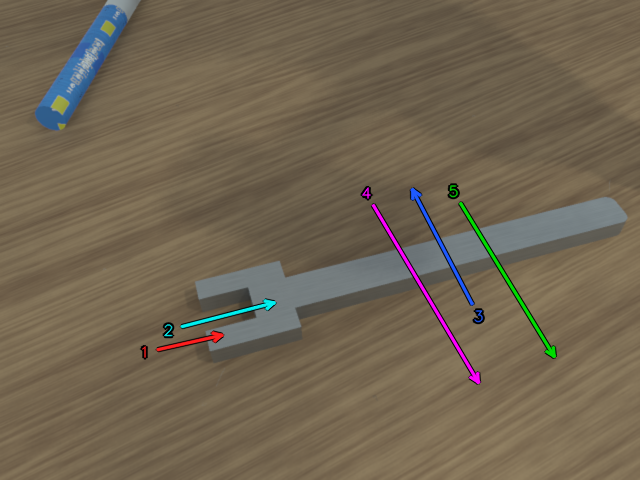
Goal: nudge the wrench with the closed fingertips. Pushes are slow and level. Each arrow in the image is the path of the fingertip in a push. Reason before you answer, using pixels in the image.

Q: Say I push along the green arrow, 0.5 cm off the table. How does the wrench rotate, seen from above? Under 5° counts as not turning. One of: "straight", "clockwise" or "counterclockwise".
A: Center of mass: [403, 269]
Path: [460, 203] to [554, 356]
Looking along the push, its line passes 3.9 cm left of the center of mass.
Pushing on the left turns it clockwise.
Answer: clockwise
